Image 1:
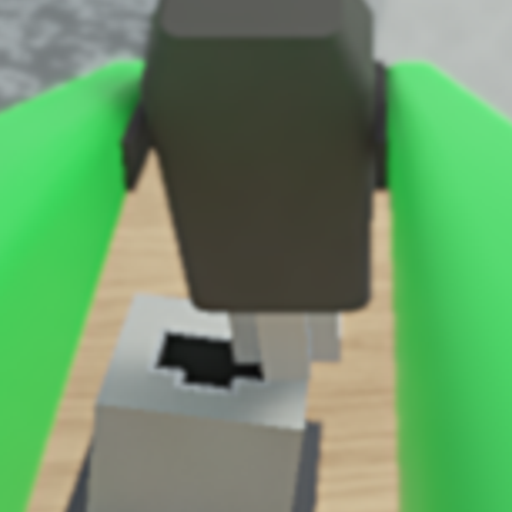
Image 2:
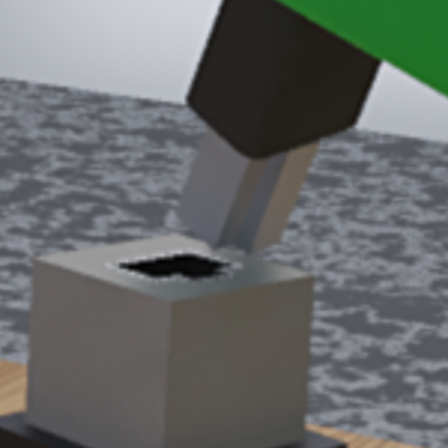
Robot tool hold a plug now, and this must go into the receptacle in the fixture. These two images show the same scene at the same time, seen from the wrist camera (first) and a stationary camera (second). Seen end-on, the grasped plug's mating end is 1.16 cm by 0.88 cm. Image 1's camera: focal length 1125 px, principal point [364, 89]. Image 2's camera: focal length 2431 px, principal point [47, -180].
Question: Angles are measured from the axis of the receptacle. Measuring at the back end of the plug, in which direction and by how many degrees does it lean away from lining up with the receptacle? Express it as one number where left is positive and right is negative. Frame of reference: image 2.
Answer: -14°

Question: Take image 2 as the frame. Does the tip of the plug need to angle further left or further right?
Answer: Further right

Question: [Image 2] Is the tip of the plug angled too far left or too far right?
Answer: Too far left

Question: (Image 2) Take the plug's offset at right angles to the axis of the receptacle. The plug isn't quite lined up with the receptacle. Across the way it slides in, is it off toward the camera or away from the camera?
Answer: away

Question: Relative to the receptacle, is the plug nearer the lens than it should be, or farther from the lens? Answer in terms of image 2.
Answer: Farther

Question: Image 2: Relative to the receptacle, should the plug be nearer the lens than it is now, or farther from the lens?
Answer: Nearer

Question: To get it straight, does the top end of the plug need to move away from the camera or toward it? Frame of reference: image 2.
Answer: Away

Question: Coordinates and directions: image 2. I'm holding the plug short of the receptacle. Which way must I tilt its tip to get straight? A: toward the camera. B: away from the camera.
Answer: A

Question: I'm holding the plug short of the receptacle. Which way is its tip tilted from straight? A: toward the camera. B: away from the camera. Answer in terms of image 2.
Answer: B

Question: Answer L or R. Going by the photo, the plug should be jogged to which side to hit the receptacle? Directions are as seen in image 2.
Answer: L

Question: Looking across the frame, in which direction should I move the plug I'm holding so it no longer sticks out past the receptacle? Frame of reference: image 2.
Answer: To the left.

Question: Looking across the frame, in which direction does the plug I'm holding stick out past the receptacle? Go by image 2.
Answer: To the right.
